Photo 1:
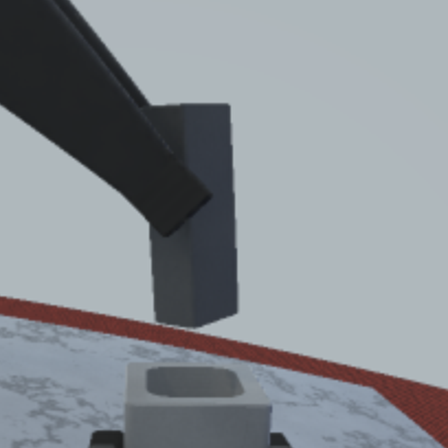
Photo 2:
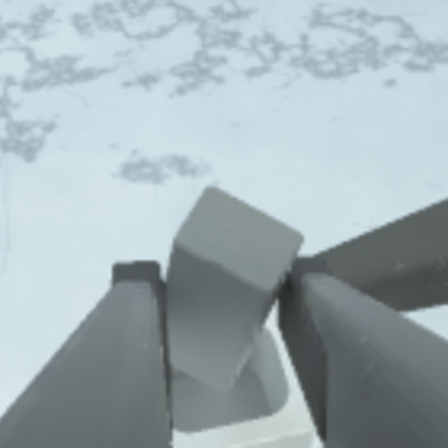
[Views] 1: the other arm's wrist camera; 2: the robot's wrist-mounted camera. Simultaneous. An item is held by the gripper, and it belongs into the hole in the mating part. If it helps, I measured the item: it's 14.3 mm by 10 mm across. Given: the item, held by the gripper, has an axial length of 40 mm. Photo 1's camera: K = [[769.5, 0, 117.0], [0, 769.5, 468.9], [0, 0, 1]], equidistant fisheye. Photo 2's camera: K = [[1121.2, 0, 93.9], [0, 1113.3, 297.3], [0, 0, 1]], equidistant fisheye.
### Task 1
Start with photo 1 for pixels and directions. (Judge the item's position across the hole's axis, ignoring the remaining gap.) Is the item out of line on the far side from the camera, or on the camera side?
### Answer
On the far side from the camera, 3.3 mm.
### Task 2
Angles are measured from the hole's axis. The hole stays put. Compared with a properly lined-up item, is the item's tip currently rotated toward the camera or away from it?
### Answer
The tip is rotated 4° away from the camera.
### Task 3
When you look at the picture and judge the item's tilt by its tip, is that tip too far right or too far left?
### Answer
The tip is too far right.
